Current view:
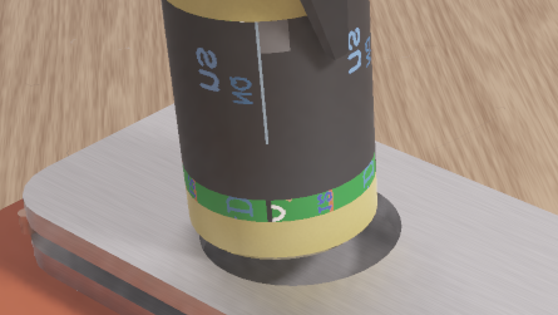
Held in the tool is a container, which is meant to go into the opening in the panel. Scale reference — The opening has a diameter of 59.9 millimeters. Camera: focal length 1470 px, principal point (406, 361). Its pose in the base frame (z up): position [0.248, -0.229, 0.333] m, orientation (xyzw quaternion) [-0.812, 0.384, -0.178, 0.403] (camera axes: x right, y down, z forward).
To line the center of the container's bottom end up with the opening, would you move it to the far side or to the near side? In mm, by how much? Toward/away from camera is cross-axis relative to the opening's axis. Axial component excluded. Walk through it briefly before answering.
Leading end at (284, 211), opening at (300, 228)
Gap along the axis ≈ 2.4 mm
Pushed straight in, it lands at (284, 218)
Its miss has a component of 11.0 px to the far side
Scale that way ≈ 1.79 px/mm
Offset = 11.0 / 1.79 = 6.1 mm
Final answer: Near side, 6.1 mm
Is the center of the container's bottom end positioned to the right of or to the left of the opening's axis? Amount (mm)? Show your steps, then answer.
Leading end at (284, 211), opening at (300, 228)
Gap along the axis ≈ 2.4 mm
Pushed straight in, it lands at (284, 218)
Its miss has a component of 15.4 px left
Scale that way ≈ 3.36 px/mm
Offset = 15.4 / 3.36 = 4.6 mm
Final answer: Left, 4.6 mm
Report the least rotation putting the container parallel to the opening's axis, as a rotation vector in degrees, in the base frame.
[0, 0, 0]
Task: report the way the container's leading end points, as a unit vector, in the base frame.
[0.00, 0.00, -1.00]
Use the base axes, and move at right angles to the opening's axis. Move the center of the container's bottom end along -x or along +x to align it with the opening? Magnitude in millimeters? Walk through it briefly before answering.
Move right ≈ 4.6 mm, along [0.72, -0.70, 0.00]
Move to the far side ≈ -6.2 mm, along [0.70, 0.72, 0.00]
x: 4.6 × 0.72 + -6.2 × 0.7 = -1.0 mm
Final answer: -x, 1.0 mm
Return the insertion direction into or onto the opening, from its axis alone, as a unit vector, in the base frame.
[0.00, 0.00, -1.00]
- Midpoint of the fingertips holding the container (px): (272, 20)
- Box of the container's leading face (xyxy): [197, 167, 370, 259]
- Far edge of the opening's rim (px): (296, 177)
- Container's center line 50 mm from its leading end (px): (270, 57)
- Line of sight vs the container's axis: 59°
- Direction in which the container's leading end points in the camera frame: [0.02, 0.79, 0.61]
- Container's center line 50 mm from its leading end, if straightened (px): (271, 57)
